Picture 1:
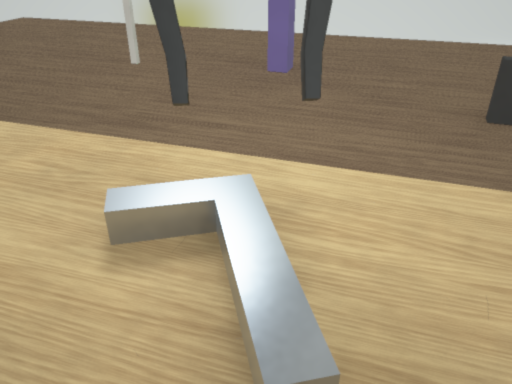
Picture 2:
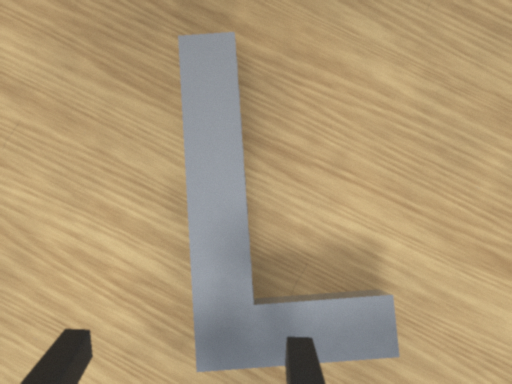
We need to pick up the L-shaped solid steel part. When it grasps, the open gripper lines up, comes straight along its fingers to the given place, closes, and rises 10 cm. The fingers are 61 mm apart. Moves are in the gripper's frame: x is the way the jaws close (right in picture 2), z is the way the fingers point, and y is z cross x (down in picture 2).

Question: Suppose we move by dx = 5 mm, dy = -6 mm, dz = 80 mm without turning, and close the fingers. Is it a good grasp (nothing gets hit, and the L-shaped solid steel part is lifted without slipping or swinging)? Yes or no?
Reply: Yes

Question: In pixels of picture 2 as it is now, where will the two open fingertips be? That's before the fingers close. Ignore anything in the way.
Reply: (160, 225) and (287, 230)

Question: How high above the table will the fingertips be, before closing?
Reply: 8 mm

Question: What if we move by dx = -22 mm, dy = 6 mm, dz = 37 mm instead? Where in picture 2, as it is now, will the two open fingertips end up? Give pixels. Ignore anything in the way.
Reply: (71, 294) and (225, 299)

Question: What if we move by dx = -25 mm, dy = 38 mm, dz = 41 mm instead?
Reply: (77, 355) and (219, 360)

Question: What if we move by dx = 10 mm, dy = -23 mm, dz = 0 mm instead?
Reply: (119, 279) and (324, 286)

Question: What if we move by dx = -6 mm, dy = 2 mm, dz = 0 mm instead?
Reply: (74, 348) and (267, 355)

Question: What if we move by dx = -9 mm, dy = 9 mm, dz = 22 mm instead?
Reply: (92, 324) and (258, 330)

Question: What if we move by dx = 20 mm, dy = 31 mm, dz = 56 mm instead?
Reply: (186, 323) and (320, 328)
